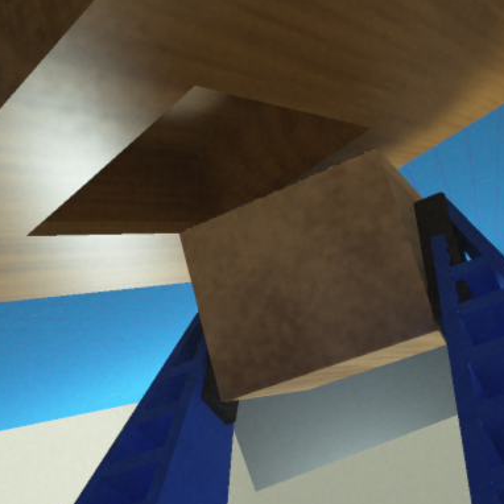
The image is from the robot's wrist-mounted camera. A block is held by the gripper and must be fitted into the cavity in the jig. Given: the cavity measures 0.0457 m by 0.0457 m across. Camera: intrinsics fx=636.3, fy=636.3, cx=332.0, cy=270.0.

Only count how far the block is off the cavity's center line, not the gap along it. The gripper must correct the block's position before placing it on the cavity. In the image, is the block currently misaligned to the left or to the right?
To the right
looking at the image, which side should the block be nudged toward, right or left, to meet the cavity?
left
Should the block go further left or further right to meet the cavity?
left
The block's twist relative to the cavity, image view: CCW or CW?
CW
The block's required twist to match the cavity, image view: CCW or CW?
CCW
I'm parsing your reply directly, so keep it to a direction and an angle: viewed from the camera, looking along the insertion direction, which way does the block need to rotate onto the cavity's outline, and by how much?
counterclockwise 17°
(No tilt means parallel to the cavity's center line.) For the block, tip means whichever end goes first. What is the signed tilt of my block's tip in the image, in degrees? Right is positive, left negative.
5°
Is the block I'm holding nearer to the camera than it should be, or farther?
It's farther than it should be.
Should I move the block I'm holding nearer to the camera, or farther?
I should move it nearer.
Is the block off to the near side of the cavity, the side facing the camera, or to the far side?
far
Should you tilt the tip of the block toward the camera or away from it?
toward
